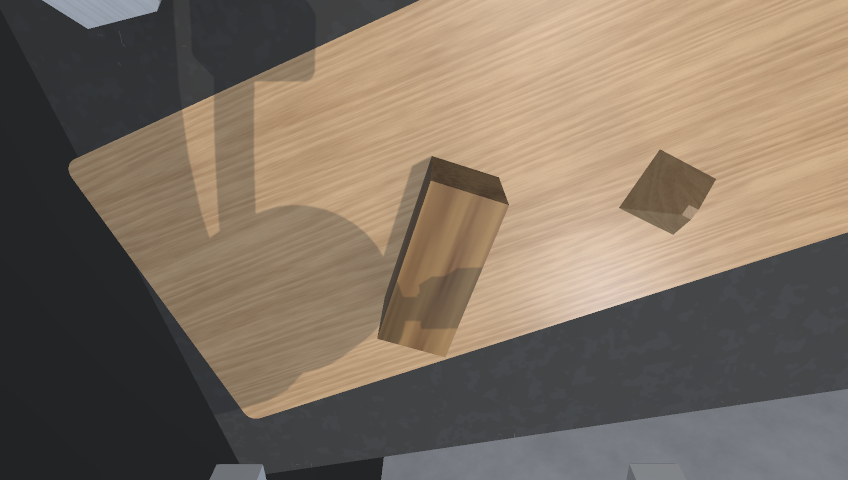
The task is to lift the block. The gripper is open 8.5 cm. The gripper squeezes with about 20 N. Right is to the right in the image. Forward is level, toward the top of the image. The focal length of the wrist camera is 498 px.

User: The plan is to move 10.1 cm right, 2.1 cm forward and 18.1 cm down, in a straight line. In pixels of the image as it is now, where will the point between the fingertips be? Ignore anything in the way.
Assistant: (625, 172)

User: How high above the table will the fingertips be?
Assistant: 0.4 cm

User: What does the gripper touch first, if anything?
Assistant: The block

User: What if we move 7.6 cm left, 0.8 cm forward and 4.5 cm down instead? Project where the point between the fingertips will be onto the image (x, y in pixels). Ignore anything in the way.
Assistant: (203, 335)

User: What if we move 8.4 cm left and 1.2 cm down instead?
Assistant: (124, 435)

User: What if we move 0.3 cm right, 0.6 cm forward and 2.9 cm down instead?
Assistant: (452, 378)
